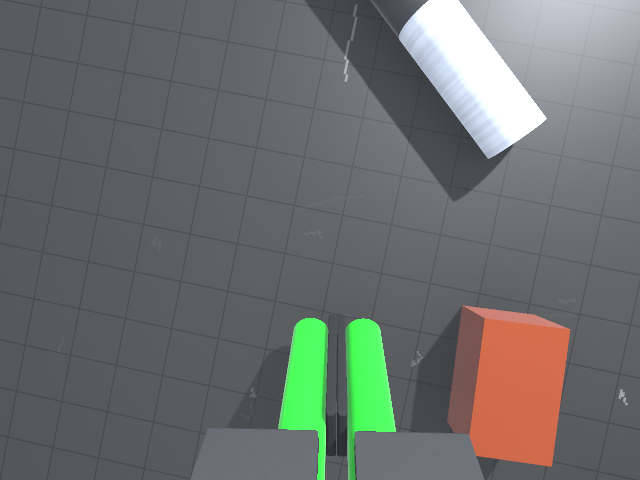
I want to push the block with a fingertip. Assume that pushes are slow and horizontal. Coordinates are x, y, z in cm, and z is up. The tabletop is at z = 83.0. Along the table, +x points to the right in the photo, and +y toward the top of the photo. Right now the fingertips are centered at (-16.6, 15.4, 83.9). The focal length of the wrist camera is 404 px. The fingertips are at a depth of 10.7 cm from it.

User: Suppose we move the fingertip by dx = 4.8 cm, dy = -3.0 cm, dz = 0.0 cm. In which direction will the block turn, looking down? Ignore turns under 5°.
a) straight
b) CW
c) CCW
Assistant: c
